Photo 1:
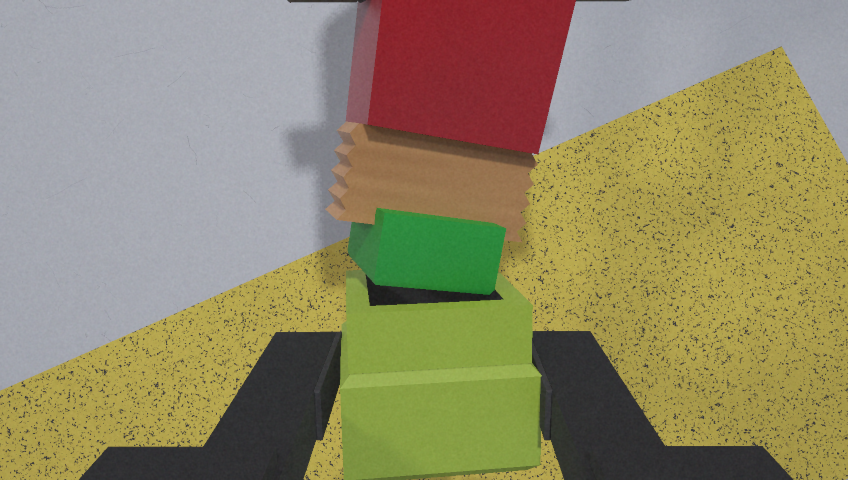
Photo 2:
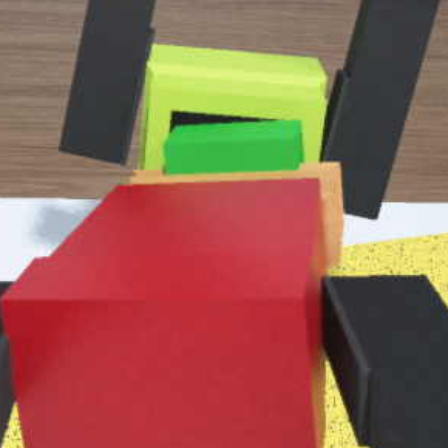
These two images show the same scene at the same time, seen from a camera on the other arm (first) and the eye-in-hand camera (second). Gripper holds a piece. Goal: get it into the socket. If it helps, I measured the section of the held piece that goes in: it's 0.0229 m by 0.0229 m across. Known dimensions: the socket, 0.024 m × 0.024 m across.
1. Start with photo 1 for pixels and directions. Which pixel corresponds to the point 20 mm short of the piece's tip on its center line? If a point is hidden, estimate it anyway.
[433, 172]
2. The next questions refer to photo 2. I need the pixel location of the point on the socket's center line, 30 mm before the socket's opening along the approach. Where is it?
[236, 242]
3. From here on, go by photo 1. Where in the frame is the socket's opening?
[429, 285]
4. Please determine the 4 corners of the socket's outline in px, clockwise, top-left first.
[365, 274], [477, 269], [504, 299], [369, 306]
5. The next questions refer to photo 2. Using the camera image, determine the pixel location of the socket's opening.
[229, 177]
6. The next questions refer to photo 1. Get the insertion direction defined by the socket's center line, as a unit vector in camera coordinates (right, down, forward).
[0.01, 0.98, 0.18]
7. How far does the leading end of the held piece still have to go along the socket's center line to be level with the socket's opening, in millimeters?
2.5 mm
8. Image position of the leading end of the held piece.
[415, 274]
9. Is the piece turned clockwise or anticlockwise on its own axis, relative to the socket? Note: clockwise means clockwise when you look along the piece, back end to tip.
Anticlockwise
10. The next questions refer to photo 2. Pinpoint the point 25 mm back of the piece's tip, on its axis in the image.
[223, 231]
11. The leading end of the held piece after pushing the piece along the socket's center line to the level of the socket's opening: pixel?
[243, 176]
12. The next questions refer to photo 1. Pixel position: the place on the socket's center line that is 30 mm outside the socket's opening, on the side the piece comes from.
[426, 130]
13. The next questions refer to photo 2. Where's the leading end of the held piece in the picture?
[244, 180]
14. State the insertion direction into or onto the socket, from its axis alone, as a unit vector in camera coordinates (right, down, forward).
[0.05, -0.28, 0.96]
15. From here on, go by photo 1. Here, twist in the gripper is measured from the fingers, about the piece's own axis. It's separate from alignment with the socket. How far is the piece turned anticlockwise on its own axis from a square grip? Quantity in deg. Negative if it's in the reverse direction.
+5
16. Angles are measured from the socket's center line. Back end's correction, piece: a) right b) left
b
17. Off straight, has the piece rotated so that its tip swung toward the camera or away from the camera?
Toward the camera
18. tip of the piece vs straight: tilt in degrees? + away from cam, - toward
-2°
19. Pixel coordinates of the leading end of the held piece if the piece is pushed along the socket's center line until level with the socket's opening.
[416, 286]
